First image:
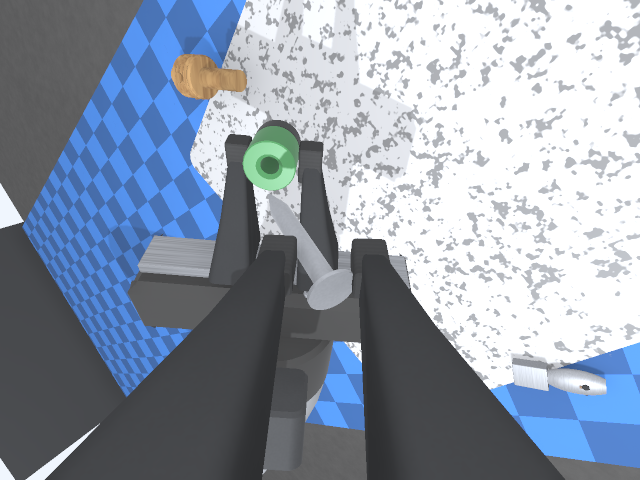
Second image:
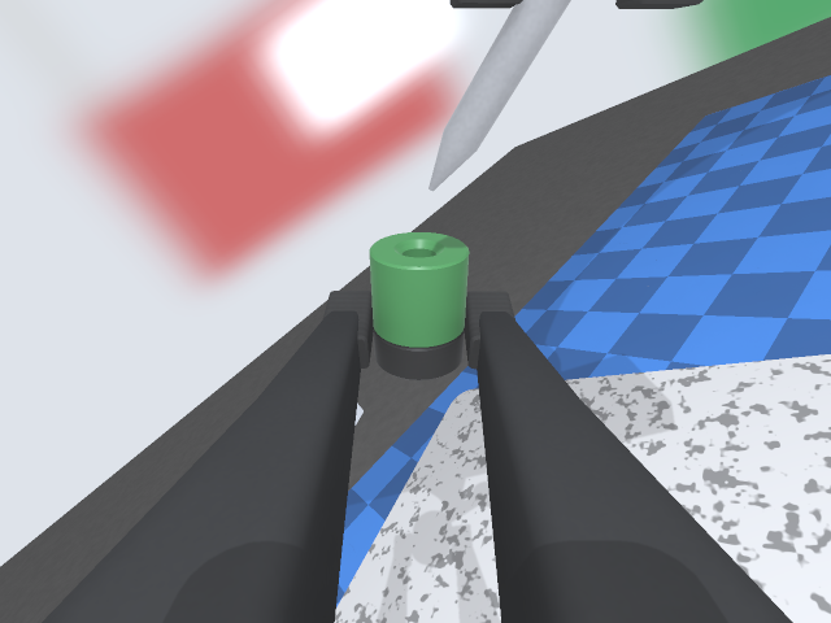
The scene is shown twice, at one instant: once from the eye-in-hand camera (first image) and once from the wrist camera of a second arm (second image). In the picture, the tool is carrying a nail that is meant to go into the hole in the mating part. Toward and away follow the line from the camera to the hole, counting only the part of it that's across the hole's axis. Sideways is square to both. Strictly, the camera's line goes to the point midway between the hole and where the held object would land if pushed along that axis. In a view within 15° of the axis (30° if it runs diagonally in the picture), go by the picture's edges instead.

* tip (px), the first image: (269, 194)
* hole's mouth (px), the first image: (269, 167)
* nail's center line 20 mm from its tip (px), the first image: (294, 233)
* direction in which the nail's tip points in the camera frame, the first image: [-0.45, -0.63, 0.64]
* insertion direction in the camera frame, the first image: [0.04, -0.58, 0.81]
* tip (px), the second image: (430, 189)
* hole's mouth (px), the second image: (419, 247)
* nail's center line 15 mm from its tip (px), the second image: (483, 102)
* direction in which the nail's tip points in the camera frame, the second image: [-0.49, 0.71, 0.51]
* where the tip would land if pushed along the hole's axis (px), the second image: (429, 256)
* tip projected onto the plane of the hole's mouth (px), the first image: (274, 178)
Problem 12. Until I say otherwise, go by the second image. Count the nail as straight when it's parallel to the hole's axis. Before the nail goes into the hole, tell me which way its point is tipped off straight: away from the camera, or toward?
Away
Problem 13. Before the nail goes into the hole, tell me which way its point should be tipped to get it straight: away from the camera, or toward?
Toward
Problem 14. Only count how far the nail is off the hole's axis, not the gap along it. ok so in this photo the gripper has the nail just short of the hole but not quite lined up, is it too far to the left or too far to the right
too far to the right
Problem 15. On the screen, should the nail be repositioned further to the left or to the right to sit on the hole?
It should be repositioned further to the left.
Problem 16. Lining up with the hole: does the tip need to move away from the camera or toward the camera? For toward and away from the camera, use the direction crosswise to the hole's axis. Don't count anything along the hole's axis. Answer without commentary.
away
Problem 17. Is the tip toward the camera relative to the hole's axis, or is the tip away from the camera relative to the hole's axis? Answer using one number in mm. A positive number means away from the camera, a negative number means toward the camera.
-4.2
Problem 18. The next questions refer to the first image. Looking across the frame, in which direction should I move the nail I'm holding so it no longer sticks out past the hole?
To the left.
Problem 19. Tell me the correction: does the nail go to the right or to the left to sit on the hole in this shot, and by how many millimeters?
To the left, 3.1 millimeters
